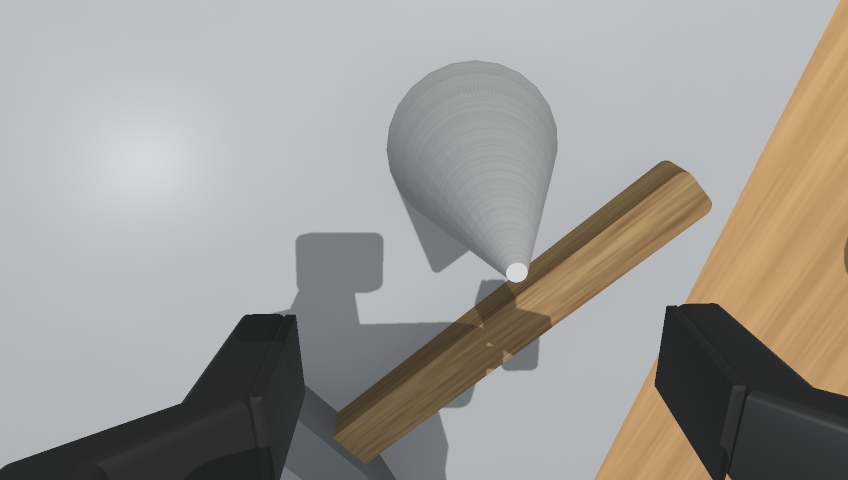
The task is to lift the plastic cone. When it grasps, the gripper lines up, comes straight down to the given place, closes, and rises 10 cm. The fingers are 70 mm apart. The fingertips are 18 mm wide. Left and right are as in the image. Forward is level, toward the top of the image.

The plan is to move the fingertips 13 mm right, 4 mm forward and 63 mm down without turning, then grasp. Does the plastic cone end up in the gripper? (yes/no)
yes
